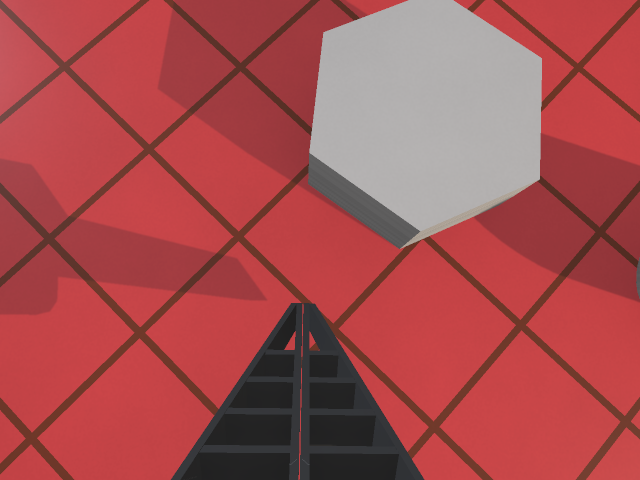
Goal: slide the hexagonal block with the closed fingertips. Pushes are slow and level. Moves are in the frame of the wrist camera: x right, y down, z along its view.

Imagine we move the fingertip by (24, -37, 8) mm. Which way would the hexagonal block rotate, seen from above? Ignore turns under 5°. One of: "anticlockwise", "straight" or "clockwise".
straight
